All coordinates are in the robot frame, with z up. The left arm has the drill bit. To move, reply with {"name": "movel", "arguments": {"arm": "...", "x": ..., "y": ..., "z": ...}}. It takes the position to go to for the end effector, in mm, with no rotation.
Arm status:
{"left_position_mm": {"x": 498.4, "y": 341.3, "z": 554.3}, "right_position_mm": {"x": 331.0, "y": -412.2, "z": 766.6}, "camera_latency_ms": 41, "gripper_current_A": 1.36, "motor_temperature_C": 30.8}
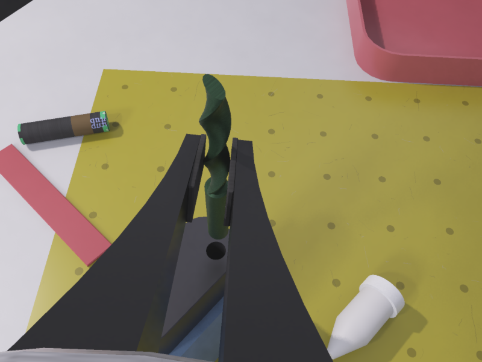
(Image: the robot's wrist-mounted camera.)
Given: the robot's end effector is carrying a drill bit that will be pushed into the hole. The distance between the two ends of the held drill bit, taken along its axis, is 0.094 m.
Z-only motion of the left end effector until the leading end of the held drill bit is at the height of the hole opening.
{"name": "movel", "arguments": {"arm": "left", "x": 498.4, "y": 341.3, "z": 537.8}}
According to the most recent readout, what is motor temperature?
30.8 C
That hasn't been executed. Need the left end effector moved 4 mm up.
{"name": "movel", "arguments": {"arm": "left", "x": 498.4, "y": 341.3, "z": 558.3}}
